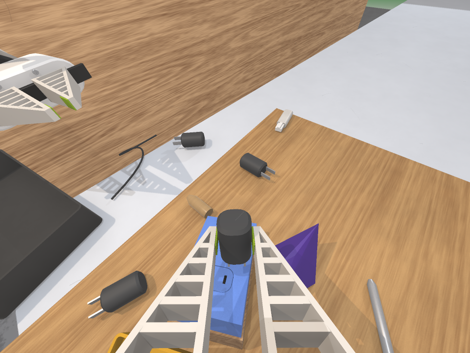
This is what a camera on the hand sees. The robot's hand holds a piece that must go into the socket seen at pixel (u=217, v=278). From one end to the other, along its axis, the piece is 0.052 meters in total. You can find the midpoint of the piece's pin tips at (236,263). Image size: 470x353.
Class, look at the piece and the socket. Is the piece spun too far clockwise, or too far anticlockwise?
anticlockwise

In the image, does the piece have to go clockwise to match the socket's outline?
Yes.

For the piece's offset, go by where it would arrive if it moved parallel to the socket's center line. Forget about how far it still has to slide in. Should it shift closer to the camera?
Yes

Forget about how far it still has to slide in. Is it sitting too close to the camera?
No

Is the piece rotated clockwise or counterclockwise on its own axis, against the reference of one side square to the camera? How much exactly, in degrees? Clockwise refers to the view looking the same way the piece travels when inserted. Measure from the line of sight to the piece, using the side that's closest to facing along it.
clockwise, 3°

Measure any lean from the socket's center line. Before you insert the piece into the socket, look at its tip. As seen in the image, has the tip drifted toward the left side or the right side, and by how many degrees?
The right side, 2 degrees

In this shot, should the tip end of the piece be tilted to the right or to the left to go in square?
It should be tilted to the left.
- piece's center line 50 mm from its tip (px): (234,221)
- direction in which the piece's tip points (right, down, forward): [0.04, 0.81, 0.58]
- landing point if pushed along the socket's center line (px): (236,274)
